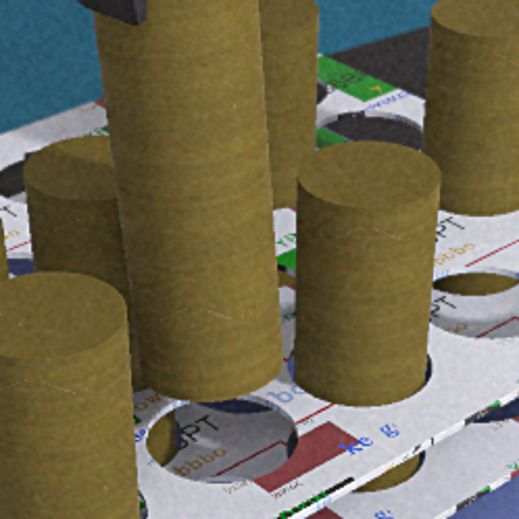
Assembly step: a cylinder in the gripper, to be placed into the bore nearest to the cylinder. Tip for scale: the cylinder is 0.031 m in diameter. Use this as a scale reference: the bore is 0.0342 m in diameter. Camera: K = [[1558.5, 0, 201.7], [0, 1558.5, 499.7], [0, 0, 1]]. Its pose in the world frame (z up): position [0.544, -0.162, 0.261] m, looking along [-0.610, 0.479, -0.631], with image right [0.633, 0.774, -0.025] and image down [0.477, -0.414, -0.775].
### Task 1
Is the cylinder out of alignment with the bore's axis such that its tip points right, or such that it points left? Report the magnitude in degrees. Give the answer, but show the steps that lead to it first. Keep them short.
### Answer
Tip at (212, 363)
50 mm back along its center line: (189, 146)
If it were straight, that would be at (206, 151)
The difference has a component of 17.1 px left
At about 5.09 px/mm, that's 17.1 / 5.09 = 3.4 mm
Its top leans asin(3.4 / 50) = 4° that way, so its tip points right
Answer: right, 4°

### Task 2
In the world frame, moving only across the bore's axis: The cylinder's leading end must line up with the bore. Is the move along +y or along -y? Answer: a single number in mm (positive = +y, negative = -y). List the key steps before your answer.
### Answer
Move right ≈ 1.7 mm, along [0.63, 0.78, 0.00]
Move farther from the camera ≈ -1.3 mm, along [-0.78, 0.63, 0.00]
y: 1.7 × 0.78 + -1.3 × 0.63 = 0.5 mm
Answer: +0.5

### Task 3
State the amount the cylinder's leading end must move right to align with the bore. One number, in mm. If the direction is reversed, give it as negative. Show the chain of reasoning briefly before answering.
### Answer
Tip at (212, 363), bore at (221, 435)
Gap along the axis ≈ 18.5 mm
Pushed straight in, it lands at (213, 432)
Its miss has a component of 7.8 px left
Scale that way ≈ 4.48 px/mm
Offset = 7.8 / 4.48 = 1.7 mm
Answer: +1.7

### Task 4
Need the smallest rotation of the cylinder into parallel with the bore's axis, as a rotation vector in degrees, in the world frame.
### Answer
[-1, 5, 0]

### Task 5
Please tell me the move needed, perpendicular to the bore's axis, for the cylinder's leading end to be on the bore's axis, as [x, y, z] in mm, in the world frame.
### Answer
[2.1, 0.6, 0.0]

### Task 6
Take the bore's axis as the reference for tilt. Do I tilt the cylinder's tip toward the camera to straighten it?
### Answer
No.

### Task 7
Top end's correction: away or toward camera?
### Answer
toward

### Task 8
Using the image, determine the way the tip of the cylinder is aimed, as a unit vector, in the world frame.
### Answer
[0.09, 0.02, -1.00]
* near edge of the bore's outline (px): (222, 483)
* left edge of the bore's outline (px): (145, 437)
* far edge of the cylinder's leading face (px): (211, 328)
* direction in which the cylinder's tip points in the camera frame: [0.09, 0.81, 0.58]
